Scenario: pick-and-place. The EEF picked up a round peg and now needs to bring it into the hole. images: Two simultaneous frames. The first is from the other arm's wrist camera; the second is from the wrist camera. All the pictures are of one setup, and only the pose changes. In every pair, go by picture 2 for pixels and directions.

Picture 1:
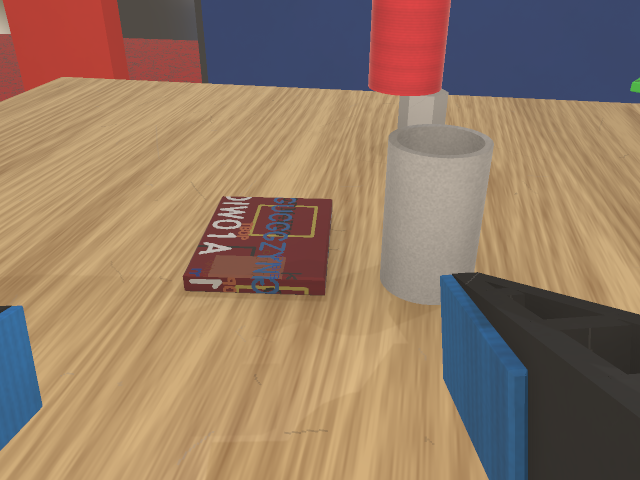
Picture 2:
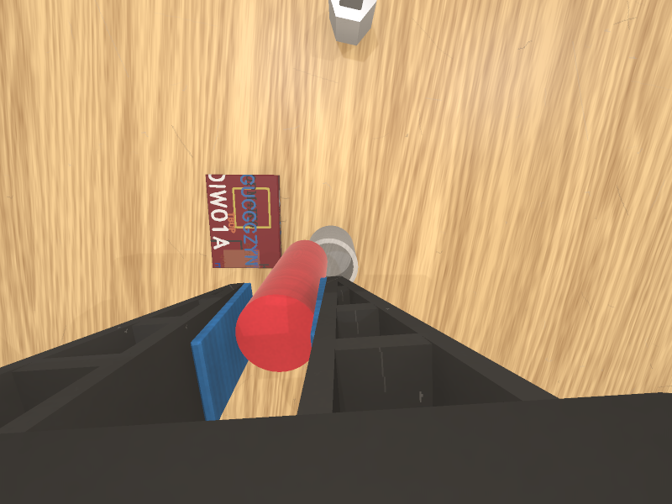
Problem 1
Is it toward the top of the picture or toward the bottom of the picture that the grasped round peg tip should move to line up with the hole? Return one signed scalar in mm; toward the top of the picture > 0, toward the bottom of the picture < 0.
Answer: -5.5
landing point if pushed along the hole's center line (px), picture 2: [307, 255]
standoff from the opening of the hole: 12.0 mm

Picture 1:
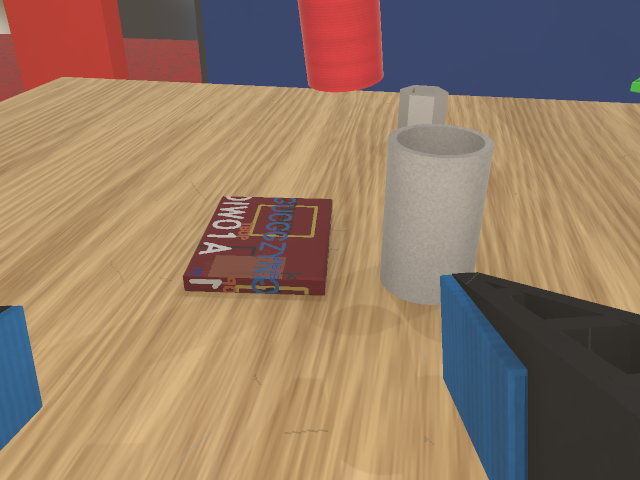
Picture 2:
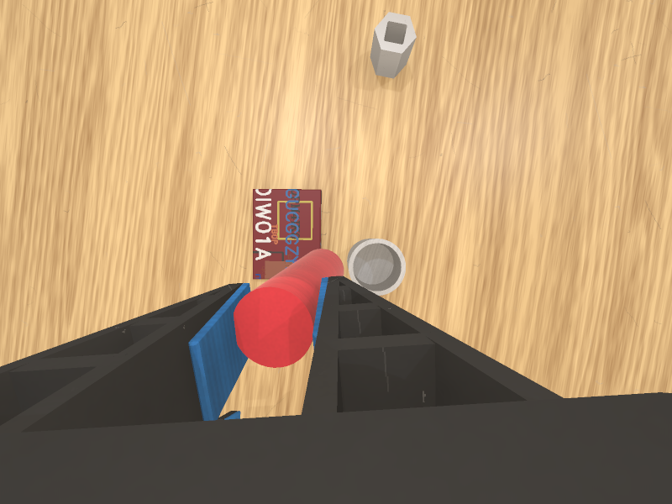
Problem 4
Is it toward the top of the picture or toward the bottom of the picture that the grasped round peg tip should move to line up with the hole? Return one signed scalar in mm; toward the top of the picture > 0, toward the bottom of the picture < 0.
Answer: 0.1
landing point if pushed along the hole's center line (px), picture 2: [324, 267]
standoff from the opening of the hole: 15.1 mm

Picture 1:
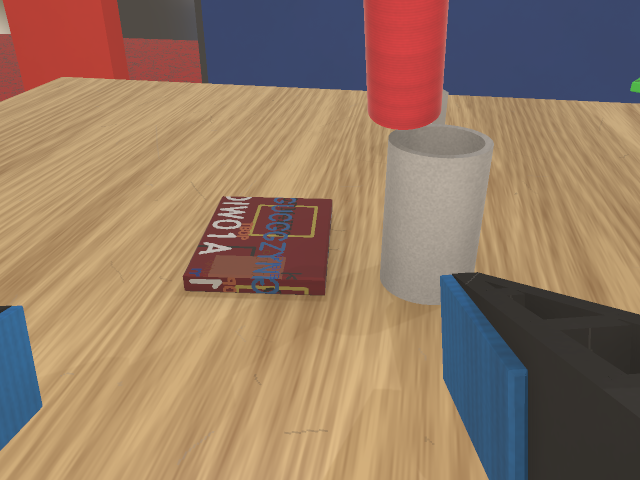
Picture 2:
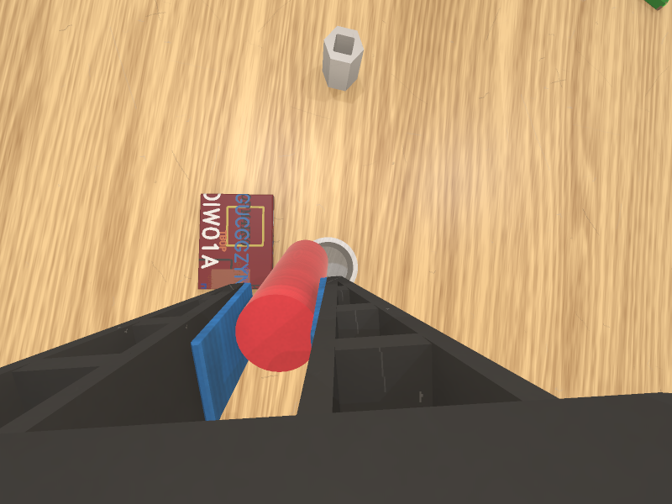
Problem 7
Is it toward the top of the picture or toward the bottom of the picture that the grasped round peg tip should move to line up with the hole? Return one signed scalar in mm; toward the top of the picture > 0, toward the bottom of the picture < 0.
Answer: -2.0
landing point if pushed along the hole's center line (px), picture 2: [306, 262]
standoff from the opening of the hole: 7.2 mm

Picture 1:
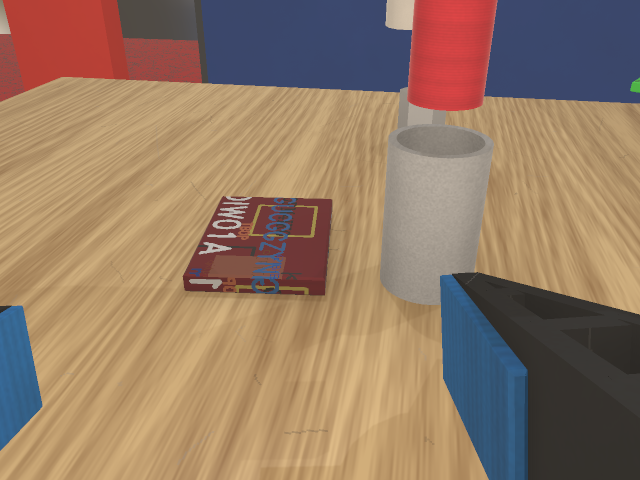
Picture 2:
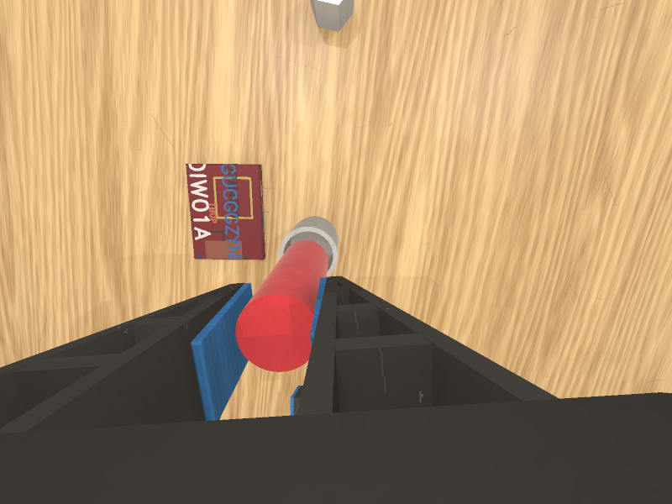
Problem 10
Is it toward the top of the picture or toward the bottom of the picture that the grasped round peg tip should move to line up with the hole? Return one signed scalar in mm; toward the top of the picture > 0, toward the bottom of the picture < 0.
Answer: 0.0
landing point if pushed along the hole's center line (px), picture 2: [308, 256]
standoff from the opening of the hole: 10.1 mm

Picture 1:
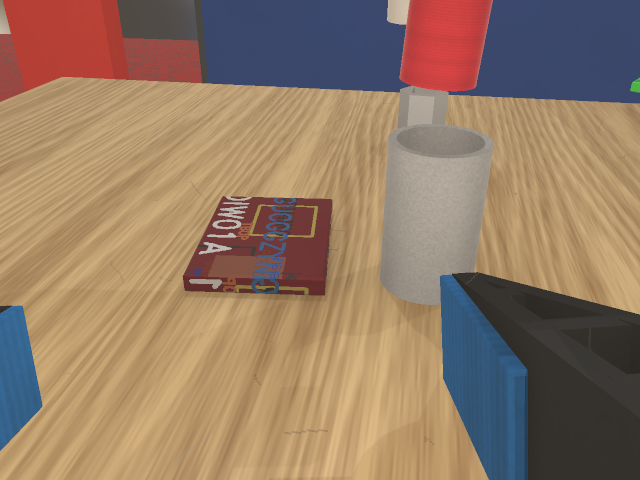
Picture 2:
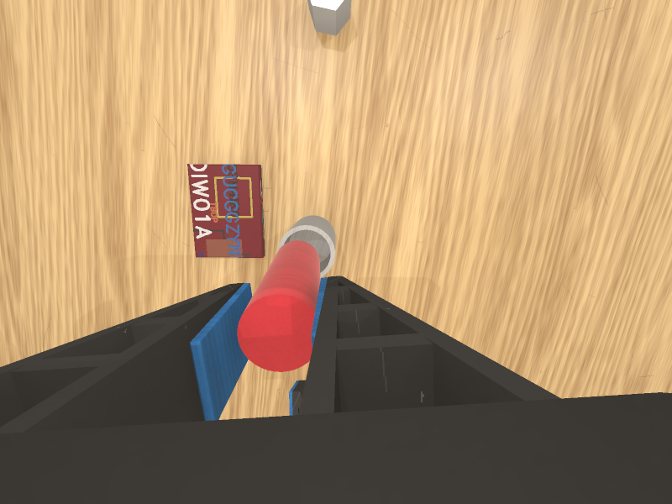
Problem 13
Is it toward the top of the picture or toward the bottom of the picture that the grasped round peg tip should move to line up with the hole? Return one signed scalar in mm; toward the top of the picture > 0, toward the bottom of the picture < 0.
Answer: 0.2
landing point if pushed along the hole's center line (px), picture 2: [301, 254]
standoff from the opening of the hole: 14.8 mm

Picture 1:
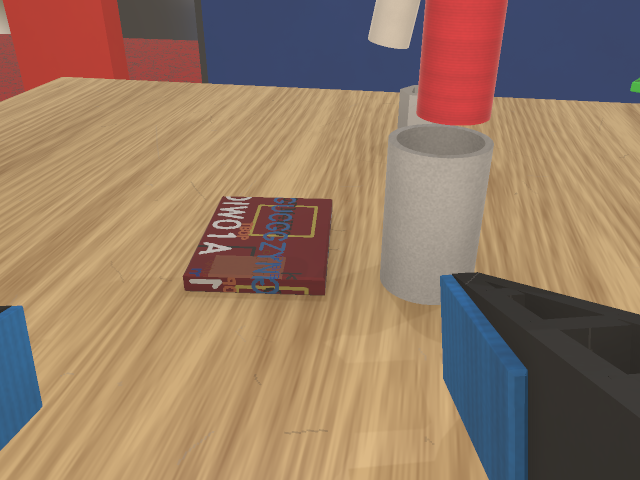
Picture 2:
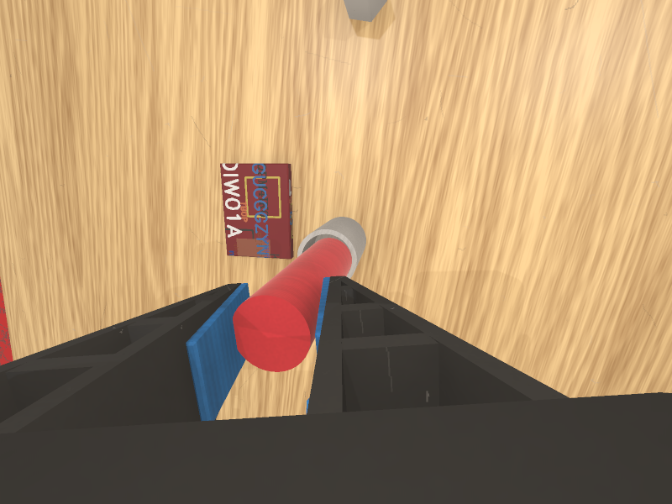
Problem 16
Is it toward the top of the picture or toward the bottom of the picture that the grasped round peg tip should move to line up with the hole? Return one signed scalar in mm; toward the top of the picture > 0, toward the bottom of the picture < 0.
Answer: -1.6
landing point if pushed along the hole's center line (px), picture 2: [332, 256]
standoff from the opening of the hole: 6.1 mm
